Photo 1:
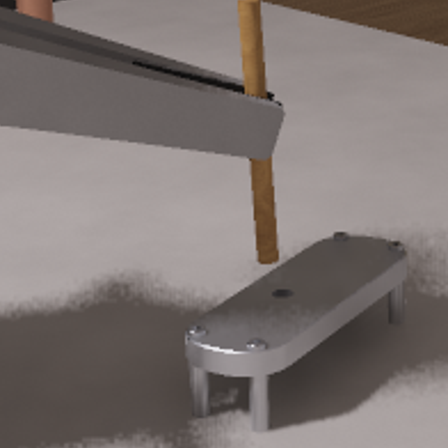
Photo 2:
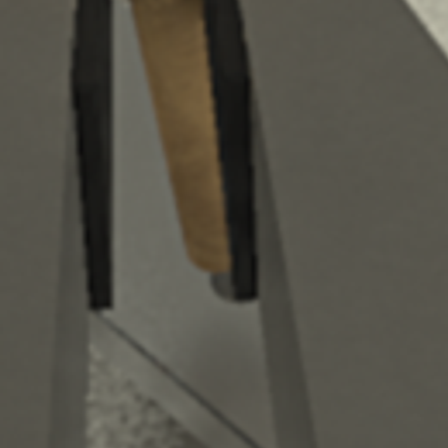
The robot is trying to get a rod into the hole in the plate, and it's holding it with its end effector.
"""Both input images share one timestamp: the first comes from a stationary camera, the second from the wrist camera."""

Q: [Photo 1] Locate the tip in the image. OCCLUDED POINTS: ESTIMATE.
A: [268, 260]

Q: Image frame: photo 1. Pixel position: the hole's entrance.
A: [282, 293]

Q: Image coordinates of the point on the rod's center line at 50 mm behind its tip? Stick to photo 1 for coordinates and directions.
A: [254, 76]

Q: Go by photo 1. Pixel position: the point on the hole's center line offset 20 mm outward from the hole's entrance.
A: [279, 223]

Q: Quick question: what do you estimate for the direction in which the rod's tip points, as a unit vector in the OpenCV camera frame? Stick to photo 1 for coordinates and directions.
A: [0.05, 0.96, 0.27]

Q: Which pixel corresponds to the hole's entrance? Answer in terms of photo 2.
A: [241, 276]

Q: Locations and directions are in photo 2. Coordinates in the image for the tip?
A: [217, 244]

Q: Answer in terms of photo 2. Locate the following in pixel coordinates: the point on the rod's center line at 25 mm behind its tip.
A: [178, 54]

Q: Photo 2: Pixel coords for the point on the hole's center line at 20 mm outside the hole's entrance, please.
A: [231, 134]

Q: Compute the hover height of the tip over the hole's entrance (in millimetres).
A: 9 mm

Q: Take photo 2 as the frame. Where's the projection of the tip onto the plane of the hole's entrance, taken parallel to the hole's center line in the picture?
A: [223, 307]

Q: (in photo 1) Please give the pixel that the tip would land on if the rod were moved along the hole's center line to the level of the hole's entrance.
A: [269, 292]

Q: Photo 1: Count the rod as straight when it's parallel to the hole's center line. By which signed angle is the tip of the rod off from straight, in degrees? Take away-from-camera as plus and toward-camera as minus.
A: -4°

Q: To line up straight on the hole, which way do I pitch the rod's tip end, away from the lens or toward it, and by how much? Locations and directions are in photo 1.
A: Away from the lens, 4°

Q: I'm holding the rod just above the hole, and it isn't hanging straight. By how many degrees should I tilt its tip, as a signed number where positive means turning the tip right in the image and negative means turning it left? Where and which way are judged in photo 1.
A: -2°

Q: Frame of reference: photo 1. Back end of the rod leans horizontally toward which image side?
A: Left

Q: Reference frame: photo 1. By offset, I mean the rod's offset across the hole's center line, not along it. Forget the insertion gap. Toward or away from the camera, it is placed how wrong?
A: Too far away from the camera

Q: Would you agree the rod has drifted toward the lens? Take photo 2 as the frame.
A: Yes

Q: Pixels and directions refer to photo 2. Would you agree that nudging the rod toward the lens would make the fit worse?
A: Yes
